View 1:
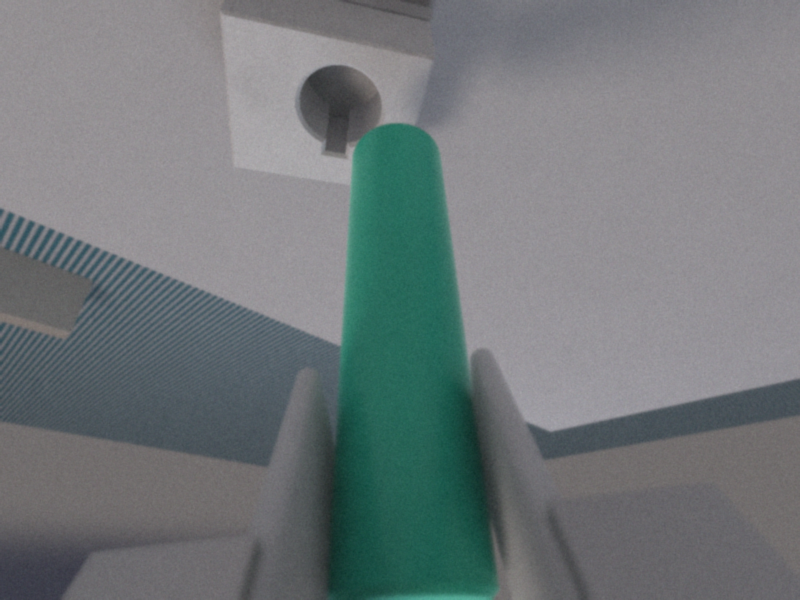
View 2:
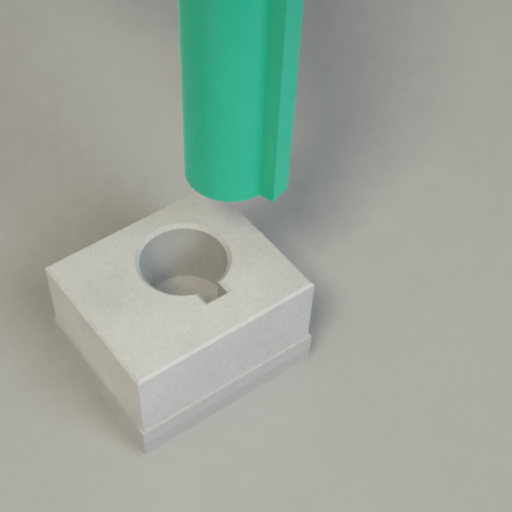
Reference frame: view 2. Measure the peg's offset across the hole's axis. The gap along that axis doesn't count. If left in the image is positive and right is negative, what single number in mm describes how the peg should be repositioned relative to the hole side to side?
+11.4 mm
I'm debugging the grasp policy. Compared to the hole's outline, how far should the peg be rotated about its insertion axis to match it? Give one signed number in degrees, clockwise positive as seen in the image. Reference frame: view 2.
17°
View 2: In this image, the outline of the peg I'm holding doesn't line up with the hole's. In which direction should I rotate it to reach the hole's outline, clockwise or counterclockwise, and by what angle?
Clockwise, 17°.
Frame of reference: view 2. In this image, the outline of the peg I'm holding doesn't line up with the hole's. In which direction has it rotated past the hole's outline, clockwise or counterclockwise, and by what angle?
Counterclockwise, 17°.
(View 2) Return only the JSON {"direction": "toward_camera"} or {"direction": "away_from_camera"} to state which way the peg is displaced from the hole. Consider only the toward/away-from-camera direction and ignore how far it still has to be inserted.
{"direction": "away_from_camera"}
